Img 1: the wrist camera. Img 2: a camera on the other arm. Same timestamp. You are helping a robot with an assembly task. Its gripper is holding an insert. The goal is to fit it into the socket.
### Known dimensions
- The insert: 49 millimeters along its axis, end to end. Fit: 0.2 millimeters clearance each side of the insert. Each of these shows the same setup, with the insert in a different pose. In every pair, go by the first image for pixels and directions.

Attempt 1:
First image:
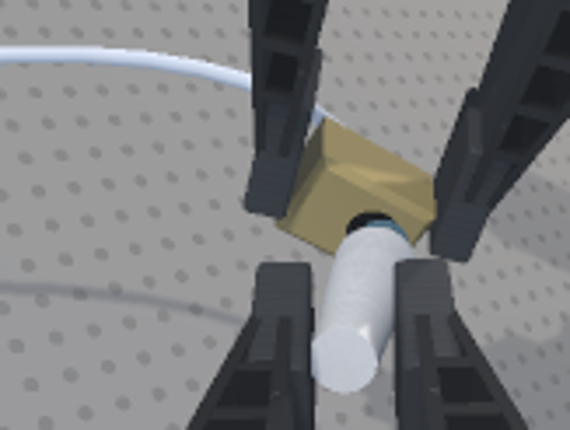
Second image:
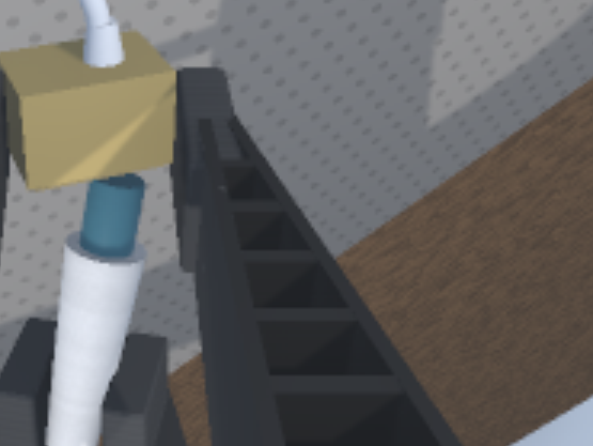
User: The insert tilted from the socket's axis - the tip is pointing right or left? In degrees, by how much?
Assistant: Right, 7 degrees

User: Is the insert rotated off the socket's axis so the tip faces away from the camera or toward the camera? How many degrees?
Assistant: Away, 15 degrees

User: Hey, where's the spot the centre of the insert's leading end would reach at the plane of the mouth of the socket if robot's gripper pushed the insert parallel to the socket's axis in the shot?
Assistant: [382, 232]

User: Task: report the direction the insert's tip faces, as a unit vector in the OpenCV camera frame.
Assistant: [0.12, -0.34, 0.93]

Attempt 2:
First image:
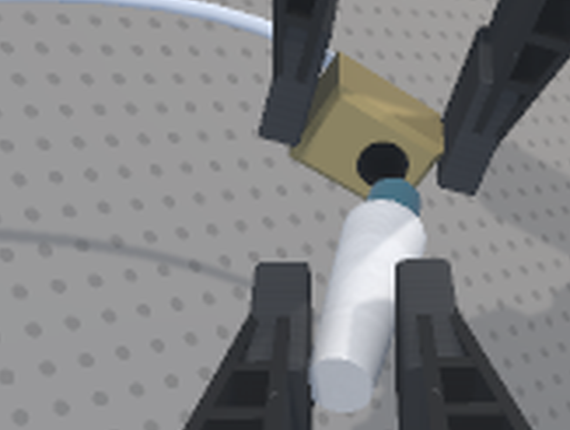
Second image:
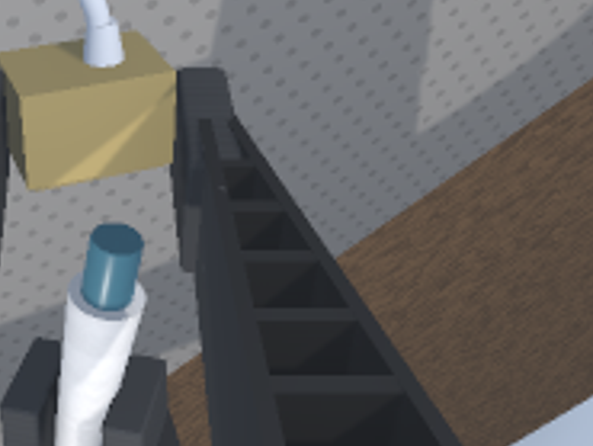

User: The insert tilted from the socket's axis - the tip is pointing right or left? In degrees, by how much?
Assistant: Right, 11 degrees

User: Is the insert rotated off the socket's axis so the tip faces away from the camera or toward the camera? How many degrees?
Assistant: Away, 1 degree

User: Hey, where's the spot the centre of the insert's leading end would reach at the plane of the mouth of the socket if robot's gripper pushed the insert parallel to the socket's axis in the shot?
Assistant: [391, 159]

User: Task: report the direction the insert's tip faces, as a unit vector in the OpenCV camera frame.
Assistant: [0.17, -0.56, 0.81]

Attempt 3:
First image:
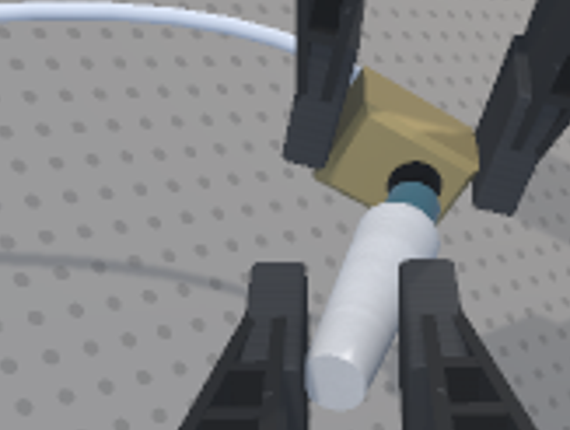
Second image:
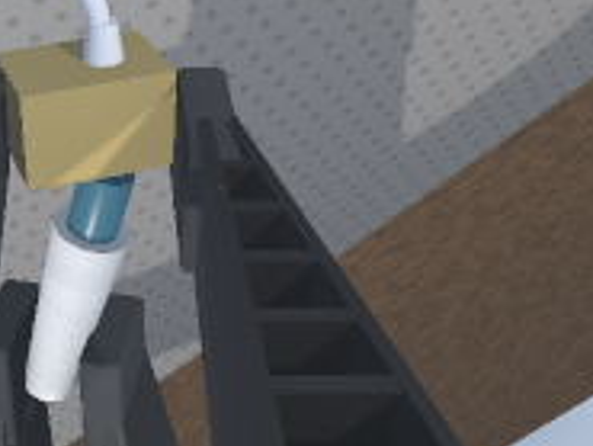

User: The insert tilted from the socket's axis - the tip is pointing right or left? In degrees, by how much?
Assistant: Right, 15 degrees

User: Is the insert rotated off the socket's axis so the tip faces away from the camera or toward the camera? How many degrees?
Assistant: Away, 3 degrees

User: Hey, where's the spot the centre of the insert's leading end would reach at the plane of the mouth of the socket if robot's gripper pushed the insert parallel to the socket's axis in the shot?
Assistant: [412, 193]

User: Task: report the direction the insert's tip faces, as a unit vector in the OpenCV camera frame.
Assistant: [0.25, -0.54, 0.81]

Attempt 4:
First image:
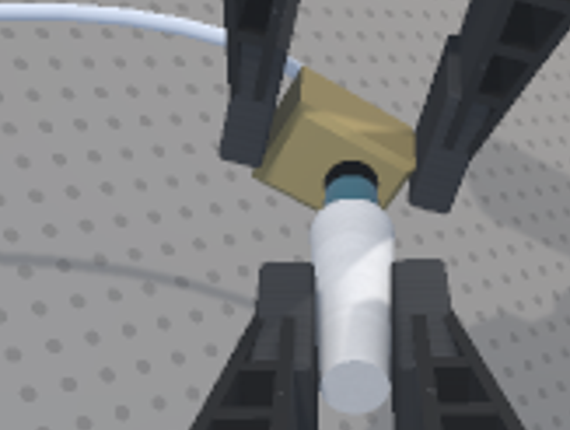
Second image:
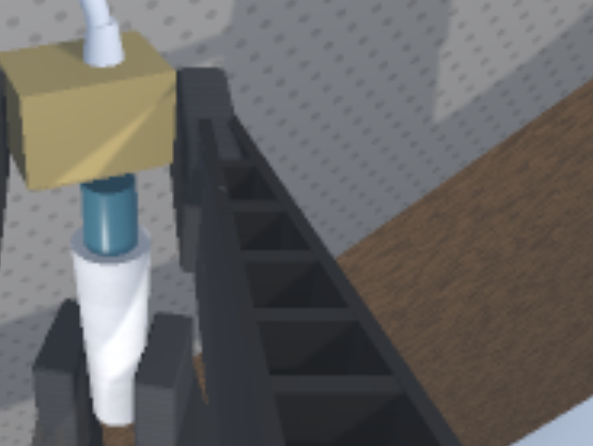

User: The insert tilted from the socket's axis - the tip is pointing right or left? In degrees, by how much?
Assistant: 0 degrees

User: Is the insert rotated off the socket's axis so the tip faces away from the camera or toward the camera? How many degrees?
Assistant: 0 degrees

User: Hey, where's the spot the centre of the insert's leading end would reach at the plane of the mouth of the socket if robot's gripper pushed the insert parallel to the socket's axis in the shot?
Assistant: [351, 184]

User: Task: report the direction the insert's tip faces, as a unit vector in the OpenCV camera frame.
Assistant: [-0.02, -0.57, 0.82]
